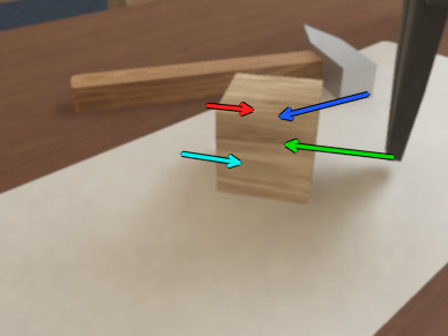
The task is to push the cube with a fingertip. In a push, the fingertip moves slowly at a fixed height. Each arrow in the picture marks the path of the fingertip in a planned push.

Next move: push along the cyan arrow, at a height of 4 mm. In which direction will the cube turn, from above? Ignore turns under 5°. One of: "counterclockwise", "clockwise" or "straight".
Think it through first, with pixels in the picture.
The push goes from (182, 153) to (238, 162).
In the picture, it goes mostly right.
The center of mass is at (270, 135). Projected to the push's height, it's at (268, 167).
The push's line passes through the center of mass.
Pushing right, through the center of mass, slides it with almost no turn.
Answer: straight
